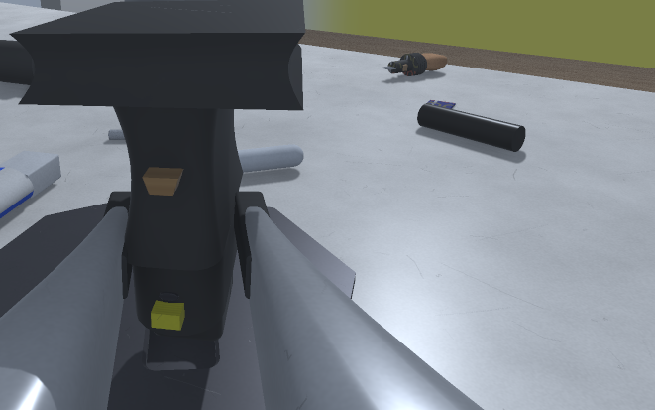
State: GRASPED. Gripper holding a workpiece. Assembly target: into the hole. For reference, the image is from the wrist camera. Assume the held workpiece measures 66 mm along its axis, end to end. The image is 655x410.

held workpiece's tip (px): (194, 307)
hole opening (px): (181, 332)
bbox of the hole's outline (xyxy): [144, 301, 216, 368]
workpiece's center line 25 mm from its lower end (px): (191, 206)
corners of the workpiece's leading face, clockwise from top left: (173, 278), (232, 283), (220, 341), (151, 335)
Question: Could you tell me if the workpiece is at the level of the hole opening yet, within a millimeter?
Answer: no
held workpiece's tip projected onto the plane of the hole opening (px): (196, 346)
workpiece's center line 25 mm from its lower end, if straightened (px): (190, 207)
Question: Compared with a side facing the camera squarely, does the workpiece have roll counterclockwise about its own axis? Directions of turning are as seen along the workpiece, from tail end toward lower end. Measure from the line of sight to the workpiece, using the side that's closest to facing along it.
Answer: no
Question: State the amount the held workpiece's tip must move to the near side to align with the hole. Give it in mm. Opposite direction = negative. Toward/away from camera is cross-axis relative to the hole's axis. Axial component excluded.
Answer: -5.0
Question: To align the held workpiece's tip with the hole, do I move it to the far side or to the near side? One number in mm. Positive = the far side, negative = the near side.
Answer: +5.0
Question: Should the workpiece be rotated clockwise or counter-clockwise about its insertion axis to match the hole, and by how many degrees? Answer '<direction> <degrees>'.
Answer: counter-clockwise 11
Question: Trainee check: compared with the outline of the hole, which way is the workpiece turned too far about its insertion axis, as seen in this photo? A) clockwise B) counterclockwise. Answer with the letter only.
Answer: A
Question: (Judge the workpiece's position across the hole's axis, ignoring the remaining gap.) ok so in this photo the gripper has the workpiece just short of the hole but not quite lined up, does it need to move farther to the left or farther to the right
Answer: farther to the left
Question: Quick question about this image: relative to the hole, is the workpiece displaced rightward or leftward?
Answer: It's displaced rightward.
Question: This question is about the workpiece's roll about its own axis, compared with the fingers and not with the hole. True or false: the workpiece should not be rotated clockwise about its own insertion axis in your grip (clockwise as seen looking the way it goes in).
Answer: True
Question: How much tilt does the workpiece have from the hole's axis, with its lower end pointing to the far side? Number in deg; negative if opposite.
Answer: -1
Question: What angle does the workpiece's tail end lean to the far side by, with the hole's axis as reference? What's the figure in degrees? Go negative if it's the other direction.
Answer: +1
